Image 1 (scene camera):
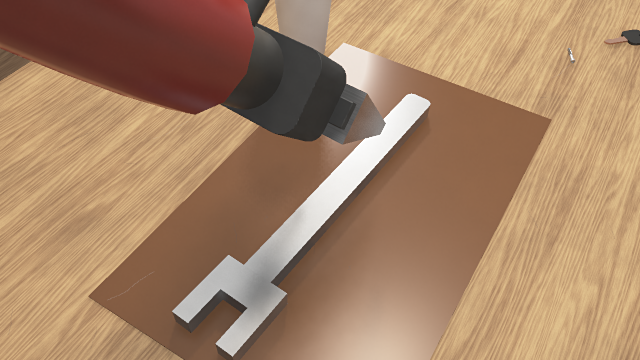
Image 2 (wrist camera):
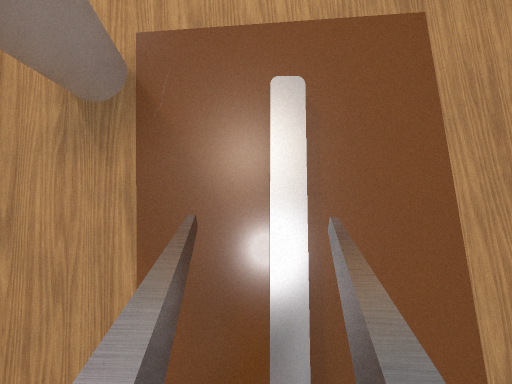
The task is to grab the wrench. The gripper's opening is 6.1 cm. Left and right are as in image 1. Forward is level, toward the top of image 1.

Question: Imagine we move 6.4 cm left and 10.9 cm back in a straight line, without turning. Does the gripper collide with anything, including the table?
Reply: No
